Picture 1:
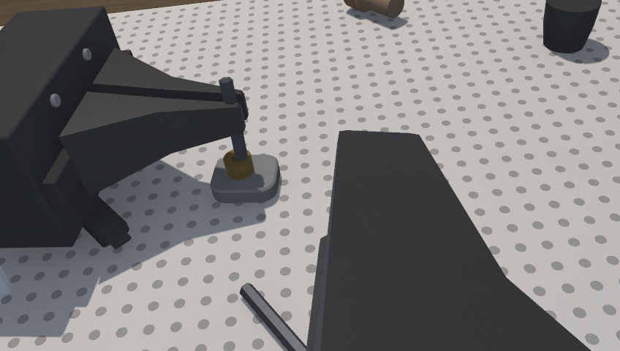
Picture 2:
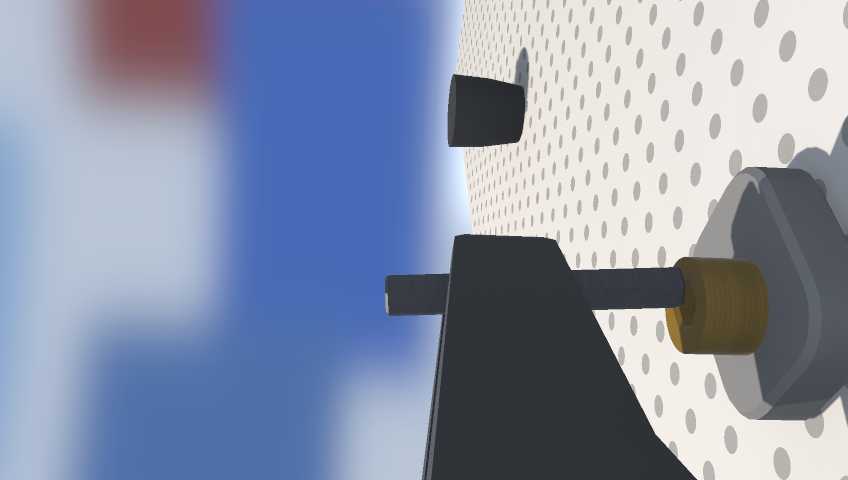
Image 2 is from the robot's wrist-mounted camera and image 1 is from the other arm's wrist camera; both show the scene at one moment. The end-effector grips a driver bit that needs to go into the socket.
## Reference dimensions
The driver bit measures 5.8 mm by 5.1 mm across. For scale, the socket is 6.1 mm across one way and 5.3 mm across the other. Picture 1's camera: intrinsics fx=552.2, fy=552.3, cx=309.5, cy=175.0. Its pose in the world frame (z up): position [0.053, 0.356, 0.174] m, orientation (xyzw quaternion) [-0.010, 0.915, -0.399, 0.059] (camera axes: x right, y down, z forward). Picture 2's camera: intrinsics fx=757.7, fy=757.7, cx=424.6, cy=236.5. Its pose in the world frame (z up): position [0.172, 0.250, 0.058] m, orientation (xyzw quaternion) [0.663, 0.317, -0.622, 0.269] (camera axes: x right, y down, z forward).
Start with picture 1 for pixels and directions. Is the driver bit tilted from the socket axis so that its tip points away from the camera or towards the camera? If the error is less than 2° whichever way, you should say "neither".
towards

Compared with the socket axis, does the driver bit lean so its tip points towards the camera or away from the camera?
towards

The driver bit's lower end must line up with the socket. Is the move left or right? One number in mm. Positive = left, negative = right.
+1.9

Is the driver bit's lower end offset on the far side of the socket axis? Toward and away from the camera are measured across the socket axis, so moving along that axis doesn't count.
no

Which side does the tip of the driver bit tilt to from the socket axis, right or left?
left

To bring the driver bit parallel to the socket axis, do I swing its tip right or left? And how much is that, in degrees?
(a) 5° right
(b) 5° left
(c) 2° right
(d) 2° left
c
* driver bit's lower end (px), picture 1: (241, 157)
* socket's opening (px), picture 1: (237, 157)
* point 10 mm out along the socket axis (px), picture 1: (232, 140)
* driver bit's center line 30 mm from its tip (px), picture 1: (229, 98)
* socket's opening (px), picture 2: (684, 305)
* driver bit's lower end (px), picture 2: (679, 287)
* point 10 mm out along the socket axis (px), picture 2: (609, 302)
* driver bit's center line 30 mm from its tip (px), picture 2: (452, 294)
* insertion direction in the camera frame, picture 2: [1.00, 0.04, 0.08]
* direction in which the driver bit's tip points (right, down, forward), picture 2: [1.00, -0.03, 0.01]
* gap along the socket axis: 0.4 mm
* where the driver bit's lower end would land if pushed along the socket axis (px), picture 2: (682, 287)
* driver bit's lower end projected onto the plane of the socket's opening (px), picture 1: (241, 158)

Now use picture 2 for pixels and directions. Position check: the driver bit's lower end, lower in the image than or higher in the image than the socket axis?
higher
